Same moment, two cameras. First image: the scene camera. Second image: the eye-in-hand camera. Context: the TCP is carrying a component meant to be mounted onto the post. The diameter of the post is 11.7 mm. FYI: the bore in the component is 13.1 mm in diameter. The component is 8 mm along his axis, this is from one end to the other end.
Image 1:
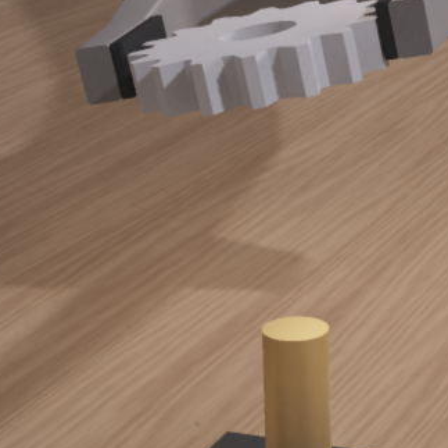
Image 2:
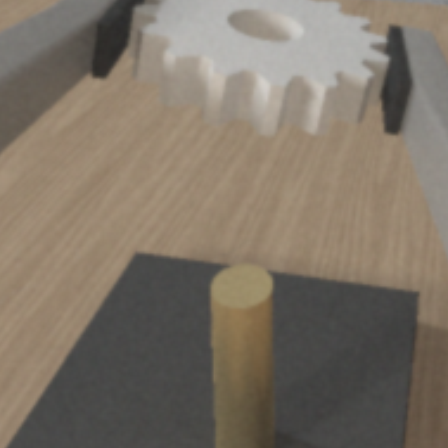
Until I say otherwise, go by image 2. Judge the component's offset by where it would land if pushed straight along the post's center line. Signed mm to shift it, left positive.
3.3 mm
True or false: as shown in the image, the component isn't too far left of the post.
True
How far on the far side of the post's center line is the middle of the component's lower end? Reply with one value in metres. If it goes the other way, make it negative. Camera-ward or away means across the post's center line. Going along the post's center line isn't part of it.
0.0007
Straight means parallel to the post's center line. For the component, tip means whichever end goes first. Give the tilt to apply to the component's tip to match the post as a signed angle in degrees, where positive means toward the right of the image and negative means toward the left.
+11°
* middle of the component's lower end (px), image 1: (268, 79)
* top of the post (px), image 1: (295, 328)
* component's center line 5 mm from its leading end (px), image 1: (262, 50)
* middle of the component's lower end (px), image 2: (257, 68)
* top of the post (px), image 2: (242, 285)
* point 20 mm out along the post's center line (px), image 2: (240, 194)
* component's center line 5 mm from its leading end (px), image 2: (262, 42)
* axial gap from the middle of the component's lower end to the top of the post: 0.0449 m
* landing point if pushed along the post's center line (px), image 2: (259, 281)
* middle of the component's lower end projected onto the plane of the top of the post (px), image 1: (276, 329)
